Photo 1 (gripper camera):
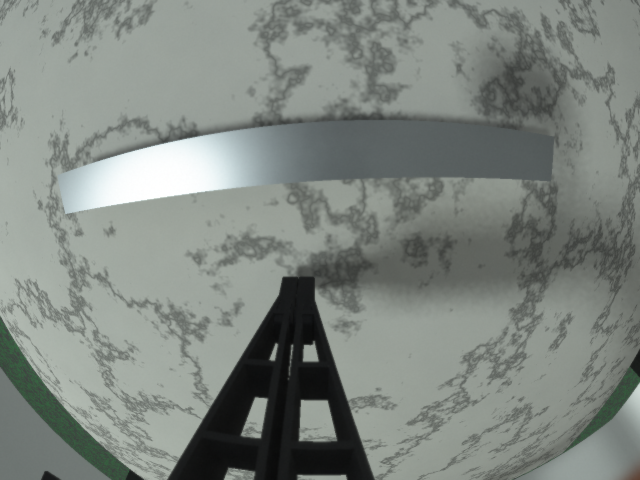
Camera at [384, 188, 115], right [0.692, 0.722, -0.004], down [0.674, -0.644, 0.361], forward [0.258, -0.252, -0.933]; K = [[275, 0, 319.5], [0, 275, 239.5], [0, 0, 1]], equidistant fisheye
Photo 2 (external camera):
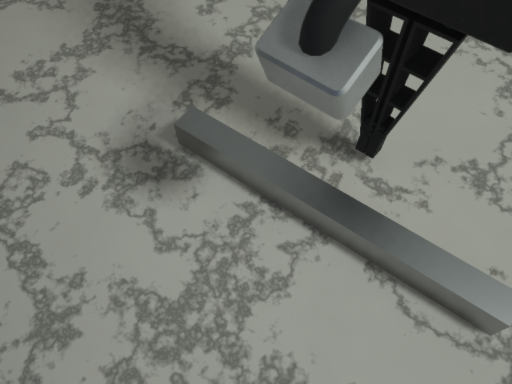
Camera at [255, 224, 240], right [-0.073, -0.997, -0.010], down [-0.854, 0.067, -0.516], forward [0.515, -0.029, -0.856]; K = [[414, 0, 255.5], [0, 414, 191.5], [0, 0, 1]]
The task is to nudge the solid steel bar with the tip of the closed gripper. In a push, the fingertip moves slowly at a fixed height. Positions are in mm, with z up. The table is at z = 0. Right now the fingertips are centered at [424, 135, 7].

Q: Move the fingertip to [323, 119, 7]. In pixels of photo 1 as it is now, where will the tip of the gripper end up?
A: [124, 162]

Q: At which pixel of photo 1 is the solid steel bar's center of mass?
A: [284, 152]

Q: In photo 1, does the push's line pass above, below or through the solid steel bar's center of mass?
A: Below it

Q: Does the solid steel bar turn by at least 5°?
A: Yes

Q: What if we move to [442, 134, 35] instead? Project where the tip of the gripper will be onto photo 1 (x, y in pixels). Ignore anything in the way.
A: [325, 352]

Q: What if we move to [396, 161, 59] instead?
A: [273, 262]

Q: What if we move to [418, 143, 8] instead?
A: [301, 269]

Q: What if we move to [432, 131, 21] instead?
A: [302, 320]

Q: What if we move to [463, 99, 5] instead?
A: [304, 363]

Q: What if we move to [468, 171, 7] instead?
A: [416, 298]

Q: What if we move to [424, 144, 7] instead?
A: [312, 275]
